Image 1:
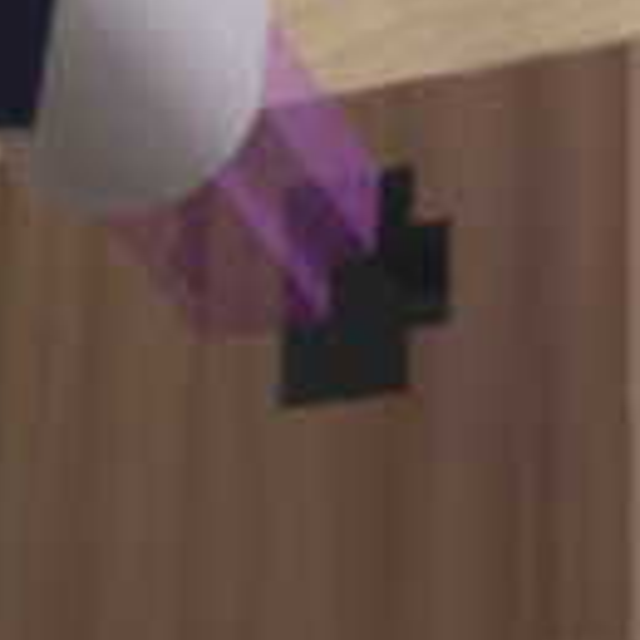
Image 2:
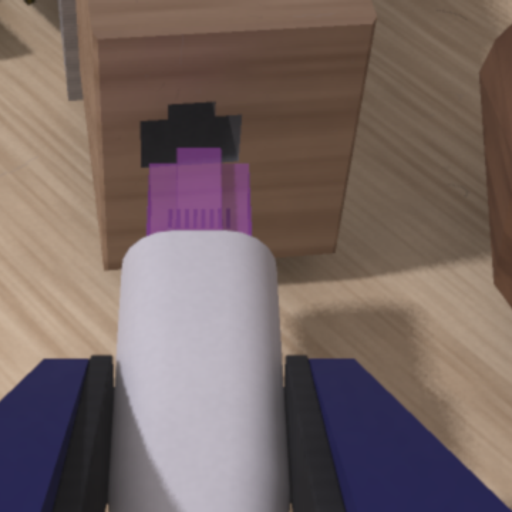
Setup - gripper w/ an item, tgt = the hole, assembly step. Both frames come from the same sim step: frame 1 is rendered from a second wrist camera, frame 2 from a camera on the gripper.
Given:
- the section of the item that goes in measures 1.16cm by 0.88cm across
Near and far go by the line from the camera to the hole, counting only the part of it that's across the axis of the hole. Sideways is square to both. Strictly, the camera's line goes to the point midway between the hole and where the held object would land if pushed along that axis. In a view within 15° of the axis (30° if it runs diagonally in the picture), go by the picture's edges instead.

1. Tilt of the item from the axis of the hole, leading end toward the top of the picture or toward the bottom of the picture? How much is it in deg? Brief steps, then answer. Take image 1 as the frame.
Leading end at (273, 230)
10 mm back along its center line: (190, 122)
If it were straight, that would be at (176, 150)
The difference has a component of 30.4 px toward the top of the picture
At about 21.13 px/mm, that's 30.4 / 21.13 = 1.4 mm
Its tail end leans asin(1.4 / 10) = 8° that way, so its leading end points toward the bottom of the picture
=> down, 8 degrees
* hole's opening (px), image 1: (344, 287)
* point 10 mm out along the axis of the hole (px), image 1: (252, 211)
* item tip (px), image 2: (199, 184)
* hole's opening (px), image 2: (190, 141)
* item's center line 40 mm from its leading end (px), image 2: (199, 446)
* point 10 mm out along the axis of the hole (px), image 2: (201, 198)
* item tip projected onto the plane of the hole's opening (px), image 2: (190, 141)
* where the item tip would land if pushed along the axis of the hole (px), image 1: (344, 288)
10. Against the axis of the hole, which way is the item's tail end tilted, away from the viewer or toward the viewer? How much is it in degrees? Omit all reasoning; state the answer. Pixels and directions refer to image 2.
toward, 5 degrees
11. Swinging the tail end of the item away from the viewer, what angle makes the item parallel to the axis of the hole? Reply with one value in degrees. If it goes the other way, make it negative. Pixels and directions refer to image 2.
5
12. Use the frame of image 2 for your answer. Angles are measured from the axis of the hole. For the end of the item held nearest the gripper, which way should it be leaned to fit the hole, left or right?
right
